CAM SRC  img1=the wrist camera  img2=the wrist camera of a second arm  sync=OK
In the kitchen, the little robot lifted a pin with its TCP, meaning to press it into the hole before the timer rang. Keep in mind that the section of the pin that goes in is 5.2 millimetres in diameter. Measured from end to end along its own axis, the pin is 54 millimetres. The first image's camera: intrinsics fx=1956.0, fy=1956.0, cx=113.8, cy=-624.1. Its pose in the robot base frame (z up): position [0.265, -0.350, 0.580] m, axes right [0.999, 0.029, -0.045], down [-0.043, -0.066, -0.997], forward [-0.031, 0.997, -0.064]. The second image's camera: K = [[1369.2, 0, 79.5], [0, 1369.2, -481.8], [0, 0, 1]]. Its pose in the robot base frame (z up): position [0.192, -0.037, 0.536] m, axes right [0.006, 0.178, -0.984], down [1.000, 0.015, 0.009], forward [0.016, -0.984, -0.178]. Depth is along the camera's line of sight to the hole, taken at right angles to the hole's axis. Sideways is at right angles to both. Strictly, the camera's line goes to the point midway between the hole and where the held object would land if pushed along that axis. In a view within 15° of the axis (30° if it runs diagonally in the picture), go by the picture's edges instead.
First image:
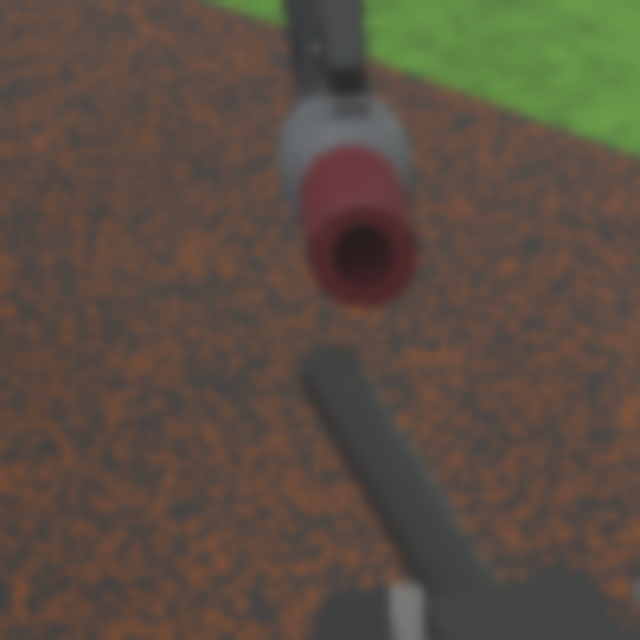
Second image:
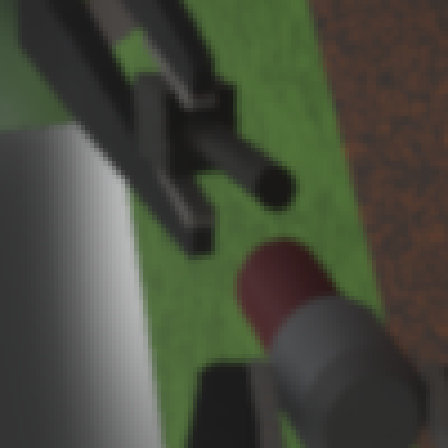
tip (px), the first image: (330, 373)
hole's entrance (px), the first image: (363, 255)
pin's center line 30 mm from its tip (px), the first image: (474, 614)
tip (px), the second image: (276, 188)
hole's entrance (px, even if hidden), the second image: (277, 280)
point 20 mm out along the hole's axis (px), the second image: (217, 190)
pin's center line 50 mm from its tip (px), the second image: (176, 112)
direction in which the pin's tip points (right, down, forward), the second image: [0.17, -0.24, -0.96]
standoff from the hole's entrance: 12 mm
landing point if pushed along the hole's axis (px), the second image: (314, 239)
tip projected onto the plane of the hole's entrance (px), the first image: (320, 306)

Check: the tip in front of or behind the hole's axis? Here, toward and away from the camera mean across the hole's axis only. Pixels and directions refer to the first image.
behind

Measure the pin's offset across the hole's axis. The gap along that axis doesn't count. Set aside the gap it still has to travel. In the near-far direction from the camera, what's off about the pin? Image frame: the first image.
It's too far from the camera.

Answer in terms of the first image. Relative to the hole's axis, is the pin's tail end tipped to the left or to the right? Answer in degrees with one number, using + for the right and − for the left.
14

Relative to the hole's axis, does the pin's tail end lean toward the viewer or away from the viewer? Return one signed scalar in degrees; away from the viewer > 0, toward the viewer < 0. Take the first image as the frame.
5

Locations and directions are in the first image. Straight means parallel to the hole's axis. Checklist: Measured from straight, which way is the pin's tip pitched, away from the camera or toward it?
The tip is pitched 5° toward the camera.
